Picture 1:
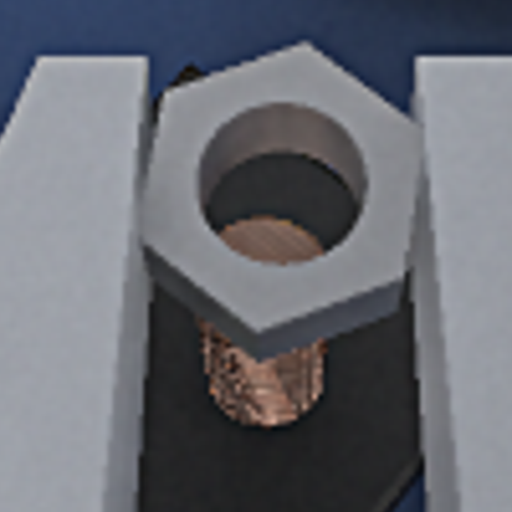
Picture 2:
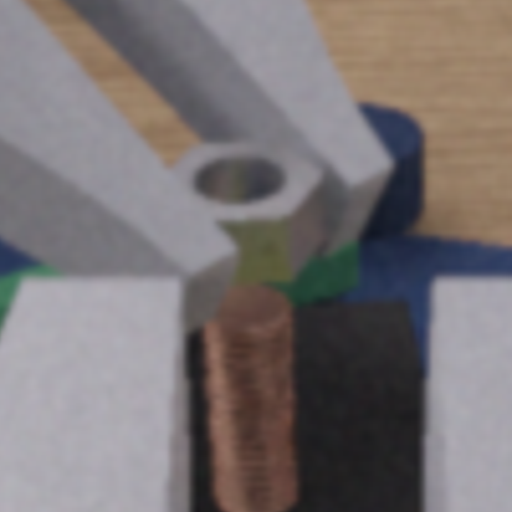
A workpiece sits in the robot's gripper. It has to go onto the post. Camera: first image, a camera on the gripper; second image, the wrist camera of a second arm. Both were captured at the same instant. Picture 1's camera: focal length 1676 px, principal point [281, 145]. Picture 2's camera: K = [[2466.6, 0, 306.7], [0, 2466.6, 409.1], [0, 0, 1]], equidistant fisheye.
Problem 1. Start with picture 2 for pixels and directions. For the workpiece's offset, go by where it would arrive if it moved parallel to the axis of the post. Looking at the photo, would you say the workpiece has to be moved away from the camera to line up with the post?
Yes
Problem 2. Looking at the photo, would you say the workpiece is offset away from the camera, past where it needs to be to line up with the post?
No
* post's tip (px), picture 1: [263, 282]
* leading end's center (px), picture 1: [281, 225]
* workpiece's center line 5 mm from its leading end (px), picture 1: [281, 201]
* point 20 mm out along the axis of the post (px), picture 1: [259, 188]
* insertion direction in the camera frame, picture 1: [0.00, 0.35, 0.94]
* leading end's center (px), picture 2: [242, 245]
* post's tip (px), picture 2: [246, 306]
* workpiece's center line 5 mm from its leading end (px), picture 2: [240, 207]
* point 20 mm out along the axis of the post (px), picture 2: [240, 154]
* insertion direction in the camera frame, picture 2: [0.02, 0.80, 0.60]
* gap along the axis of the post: 9.3 mm
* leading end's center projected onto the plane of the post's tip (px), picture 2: [245, 315]
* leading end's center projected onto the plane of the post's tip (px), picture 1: [281, 266]
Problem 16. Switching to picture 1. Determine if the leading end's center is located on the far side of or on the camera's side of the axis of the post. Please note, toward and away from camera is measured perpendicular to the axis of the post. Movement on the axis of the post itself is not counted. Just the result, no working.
far side
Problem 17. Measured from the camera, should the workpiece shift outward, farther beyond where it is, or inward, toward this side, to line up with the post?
Inward
